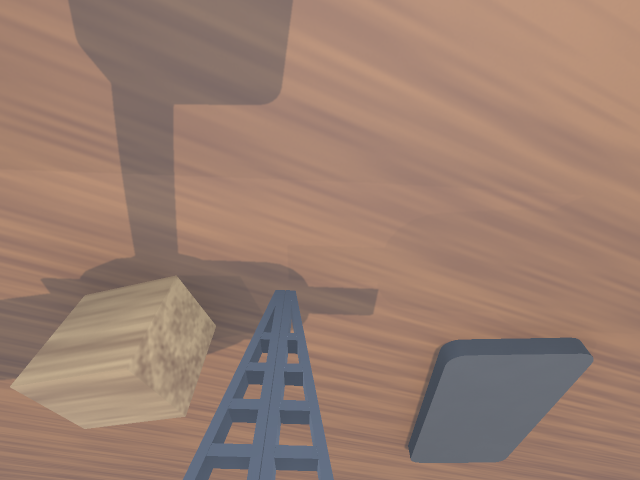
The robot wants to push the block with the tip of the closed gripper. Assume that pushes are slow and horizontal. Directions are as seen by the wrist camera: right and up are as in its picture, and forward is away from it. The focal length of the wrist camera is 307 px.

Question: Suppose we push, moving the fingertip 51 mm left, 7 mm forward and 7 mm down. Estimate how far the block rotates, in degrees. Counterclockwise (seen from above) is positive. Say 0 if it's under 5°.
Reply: 20
